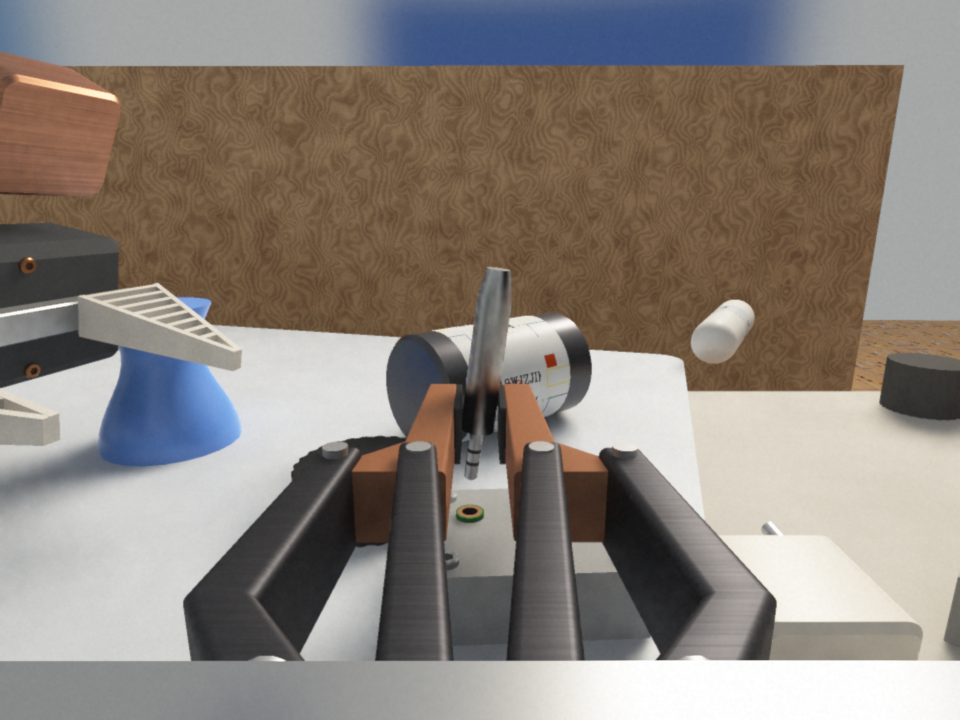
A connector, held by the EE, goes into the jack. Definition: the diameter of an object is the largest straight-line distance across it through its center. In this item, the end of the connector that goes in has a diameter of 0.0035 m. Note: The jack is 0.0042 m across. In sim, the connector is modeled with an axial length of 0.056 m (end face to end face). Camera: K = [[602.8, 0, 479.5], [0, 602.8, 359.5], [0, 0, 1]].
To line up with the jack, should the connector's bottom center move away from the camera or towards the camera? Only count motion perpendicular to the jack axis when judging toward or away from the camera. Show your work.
Bottom at [470, 478], jack at [469, 511]
Gap along the axis ≈ 8.4 mm
Pushed straight in, it lands at [470, 506]
Its miss has a component of 4.7 px away from the camera
Scale that way ≈ 1.84 px/mm
Offset = 4.7 / 1.84 = 2.6 mm
Final answer: Towards
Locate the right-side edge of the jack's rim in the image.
[477, 511]
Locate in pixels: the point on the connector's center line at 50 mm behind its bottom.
[495, 292]
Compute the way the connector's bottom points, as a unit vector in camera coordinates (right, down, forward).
[-0.13, 0.96, 0.25]
